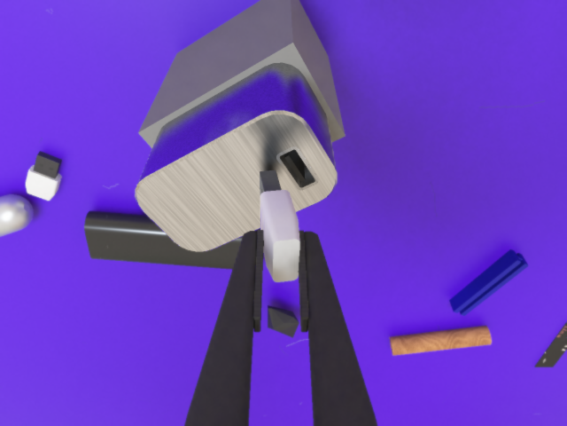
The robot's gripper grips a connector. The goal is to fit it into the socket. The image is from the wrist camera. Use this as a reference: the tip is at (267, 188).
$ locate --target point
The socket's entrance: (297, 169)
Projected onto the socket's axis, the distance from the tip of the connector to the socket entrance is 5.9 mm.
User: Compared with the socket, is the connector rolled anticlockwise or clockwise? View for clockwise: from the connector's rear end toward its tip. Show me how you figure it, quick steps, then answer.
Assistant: Across its tip, its midline runs from (259, 189) to (275, 187)
Matched to the socket, that would run from (260, 192) to (274, 184)
So it's rolled about 31° clockwise
Answer: Clockwise
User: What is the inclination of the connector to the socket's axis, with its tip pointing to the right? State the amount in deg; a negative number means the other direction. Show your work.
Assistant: Tip at (267, 188)
20 mm back along its center line: (279, 235)
If it were straight, that would be at (265, 237)
The difference has a component of 13.8 px to the right
At about 4.12 px/mm, that's 13.8 / 4.12 = 3.3 mm
Its rear end leans asin(3.3 / 20) = 9° that way, so its tip points to the left
Answer: -9
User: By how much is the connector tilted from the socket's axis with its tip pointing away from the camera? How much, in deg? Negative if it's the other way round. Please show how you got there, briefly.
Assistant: If it were straight, the connector would be seen about 37° from end-on
It's seen about 36° from end-on
Its rear end leans 37 - 36 = 1° nearer to the camera, so its tip points further from the camera
Answer: +1
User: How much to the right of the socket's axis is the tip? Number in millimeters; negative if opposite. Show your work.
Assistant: Tip at (267, 188), socket at (297, 169)
Gap along the axis ≈ 5.9 mm
Pushed straight in, it lands at (268, 176)
Its miss has a component of 29.7 px to the left
Scale that way ≈ 3.5 px/mm
Offset = 29.7 / 3.5 = 8.5 mm
Answer: -8.5
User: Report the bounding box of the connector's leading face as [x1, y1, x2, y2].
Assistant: [259, 169, 275, 206]
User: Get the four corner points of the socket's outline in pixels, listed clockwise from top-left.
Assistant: (278, 156), (294, 148), (316, 181), (300, 188)
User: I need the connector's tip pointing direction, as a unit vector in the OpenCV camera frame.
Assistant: [-0.17, -0.61, 0.77]
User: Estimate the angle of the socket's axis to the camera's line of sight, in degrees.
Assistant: 34
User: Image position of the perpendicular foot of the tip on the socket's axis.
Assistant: (298, 181)
